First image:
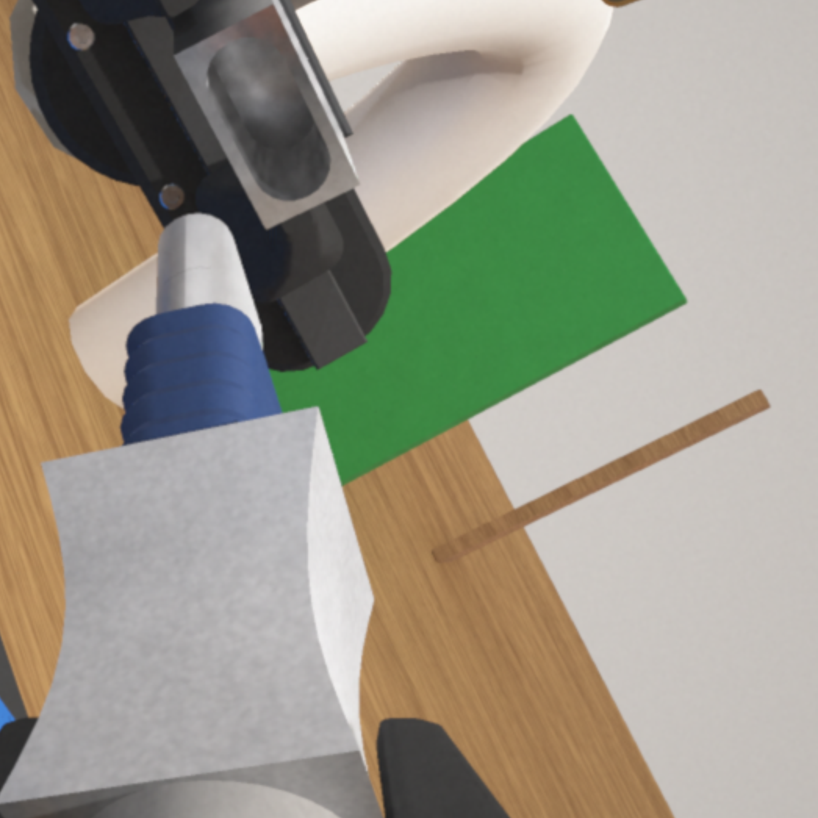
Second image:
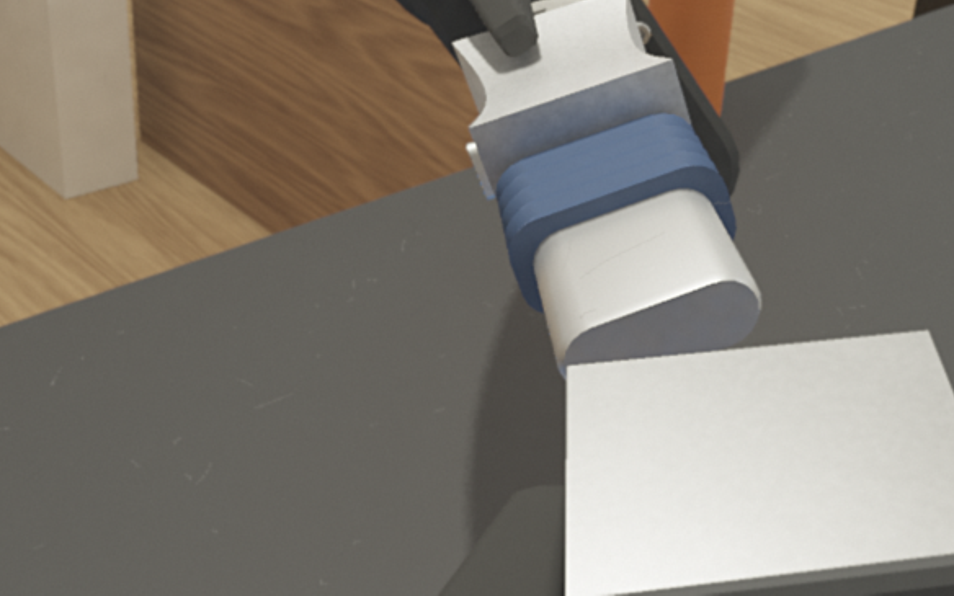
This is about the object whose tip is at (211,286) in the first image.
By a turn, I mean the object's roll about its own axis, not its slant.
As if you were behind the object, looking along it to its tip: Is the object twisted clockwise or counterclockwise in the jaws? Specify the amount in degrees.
Counterclockwise, 16°
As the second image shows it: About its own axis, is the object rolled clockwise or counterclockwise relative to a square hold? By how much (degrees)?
Clockwise, 16°
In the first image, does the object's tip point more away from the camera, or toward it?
Away
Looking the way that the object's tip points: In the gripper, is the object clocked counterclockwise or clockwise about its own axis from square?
Counterclockwise
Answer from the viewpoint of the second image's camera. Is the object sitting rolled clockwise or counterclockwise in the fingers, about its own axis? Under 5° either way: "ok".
Clockwise
